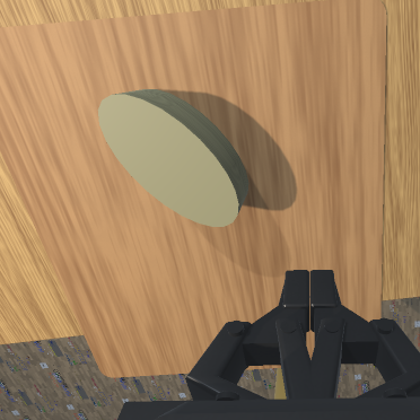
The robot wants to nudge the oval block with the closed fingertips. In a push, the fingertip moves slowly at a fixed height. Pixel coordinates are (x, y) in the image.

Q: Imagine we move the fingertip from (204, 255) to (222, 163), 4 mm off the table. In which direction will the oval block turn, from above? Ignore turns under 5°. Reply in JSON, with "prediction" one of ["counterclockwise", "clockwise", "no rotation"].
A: {"prediction": "counterclockwise"}
